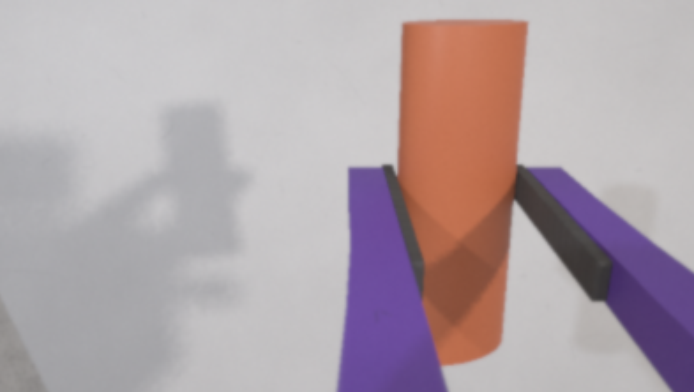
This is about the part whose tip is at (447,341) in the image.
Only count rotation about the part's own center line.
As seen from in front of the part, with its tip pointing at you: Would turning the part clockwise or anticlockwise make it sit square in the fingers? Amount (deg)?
anticlockwise, 18 deg
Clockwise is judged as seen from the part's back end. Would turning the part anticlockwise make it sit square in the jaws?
no
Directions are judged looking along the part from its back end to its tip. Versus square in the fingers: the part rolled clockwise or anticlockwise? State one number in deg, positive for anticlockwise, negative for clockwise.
18
